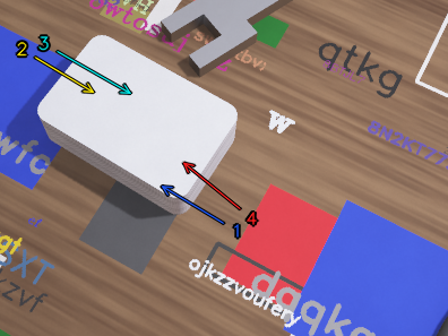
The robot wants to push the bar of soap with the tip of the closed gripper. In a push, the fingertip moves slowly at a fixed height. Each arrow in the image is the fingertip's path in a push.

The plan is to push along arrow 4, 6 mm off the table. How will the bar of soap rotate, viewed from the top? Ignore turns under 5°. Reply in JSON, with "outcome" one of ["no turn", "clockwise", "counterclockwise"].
{"outcome": "no turn"}
